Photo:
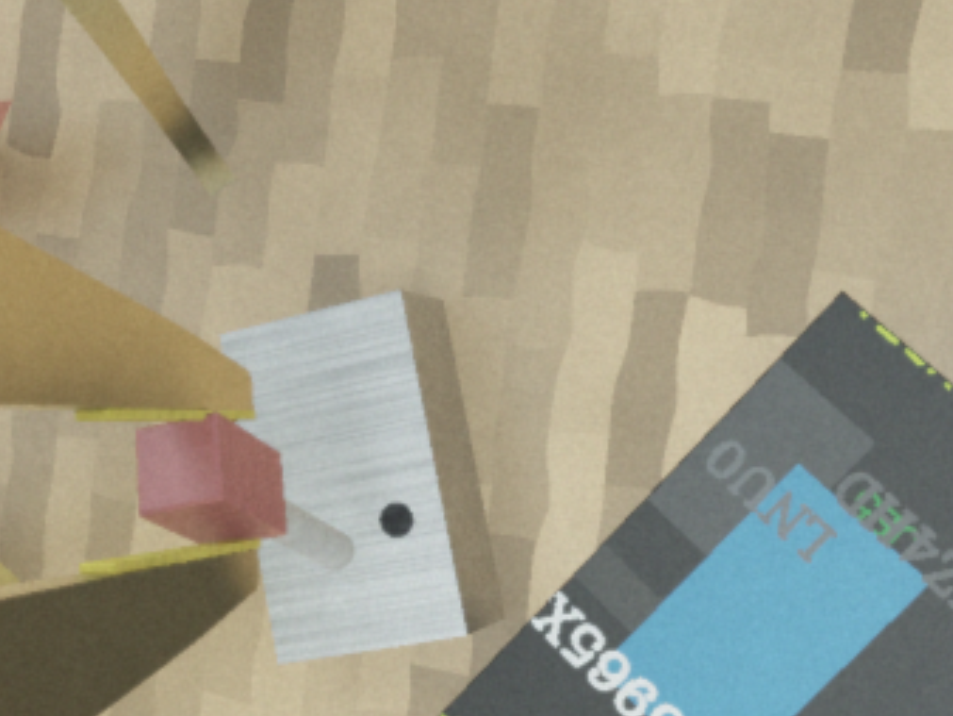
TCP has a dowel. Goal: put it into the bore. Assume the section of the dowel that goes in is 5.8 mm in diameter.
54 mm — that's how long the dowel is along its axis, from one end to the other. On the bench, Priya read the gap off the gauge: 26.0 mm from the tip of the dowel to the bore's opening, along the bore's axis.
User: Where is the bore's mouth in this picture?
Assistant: (396,520)
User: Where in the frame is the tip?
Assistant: (337,552)
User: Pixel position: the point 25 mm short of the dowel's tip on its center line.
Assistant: (272,515)
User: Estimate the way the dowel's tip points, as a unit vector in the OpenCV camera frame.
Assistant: [0.36, 0.31, 0.88]
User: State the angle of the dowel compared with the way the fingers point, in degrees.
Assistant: 16
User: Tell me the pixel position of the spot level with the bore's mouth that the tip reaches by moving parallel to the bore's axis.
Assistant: (397,539)
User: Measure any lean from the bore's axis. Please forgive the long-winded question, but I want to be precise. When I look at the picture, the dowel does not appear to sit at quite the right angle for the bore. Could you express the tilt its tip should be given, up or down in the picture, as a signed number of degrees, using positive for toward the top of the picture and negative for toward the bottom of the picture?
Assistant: +15°
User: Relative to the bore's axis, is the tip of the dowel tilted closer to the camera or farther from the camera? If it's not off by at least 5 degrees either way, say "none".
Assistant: none
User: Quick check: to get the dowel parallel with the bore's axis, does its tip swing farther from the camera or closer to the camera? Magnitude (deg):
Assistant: 4 degrees closer
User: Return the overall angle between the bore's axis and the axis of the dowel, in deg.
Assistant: 16
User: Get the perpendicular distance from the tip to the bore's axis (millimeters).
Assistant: 3
